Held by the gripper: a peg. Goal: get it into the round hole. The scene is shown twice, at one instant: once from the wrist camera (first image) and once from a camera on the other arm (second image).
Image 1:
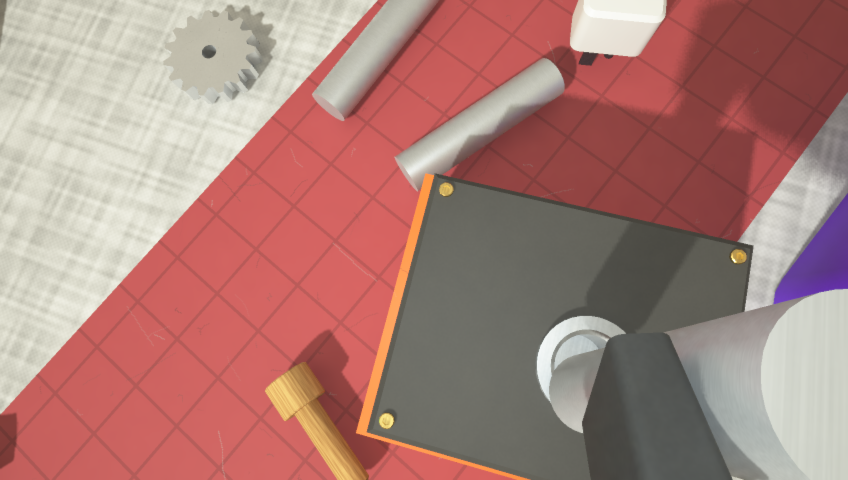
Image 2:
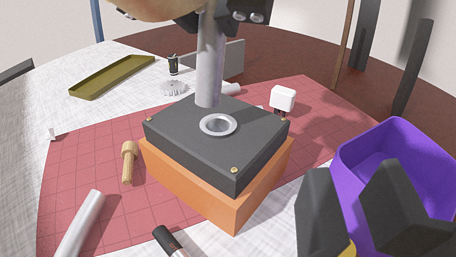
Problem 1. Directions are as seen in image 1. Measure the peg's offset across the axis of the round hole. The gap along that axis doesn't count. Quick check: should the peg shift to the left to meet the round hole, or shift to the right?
It should shift to the right.
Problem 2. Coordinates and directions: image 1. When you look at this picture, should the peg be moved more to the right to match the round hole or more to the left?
right
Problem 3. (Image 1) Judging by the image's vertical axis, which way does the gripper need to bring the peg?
Up
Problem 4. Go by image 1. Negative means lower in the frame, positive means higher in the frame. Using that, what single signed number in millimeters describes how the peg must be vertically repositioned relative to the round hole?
+4.8 mm
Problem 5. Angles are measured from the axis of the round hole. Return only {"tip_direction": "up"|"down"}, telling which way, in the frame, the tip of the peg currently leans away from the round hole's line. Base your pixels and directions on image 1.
{"tip_direction": "down"}
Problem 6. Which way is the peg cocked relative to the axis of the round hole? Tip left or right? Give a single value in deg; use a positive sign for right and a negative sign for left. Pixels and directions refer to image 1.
-2
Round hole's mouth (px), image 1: [589, 367]
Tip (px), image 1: [587, 393]
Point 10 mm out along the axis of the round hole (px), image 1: [598, 370]
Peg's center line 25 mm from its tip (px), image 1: [623, 393]
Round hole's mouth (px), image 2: [218, 123]
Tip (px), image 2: [207, 102]
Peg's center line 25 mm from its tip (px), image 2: [209, 70]
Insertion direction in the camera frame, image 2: [-0.02, 0.79, 0.61]
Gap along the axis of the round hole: 21.6 mm
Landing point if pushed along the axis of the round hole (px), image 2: [208, 124]
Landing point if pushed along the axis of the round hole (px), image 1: [567, 384]
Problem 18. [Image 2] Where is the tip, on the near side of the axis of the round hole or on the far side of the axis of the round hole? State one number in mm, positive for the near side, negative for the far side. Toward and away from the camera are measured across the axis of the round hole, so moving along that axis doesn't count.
+1.4
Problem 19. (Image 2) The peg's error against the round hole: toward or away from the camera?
Toward
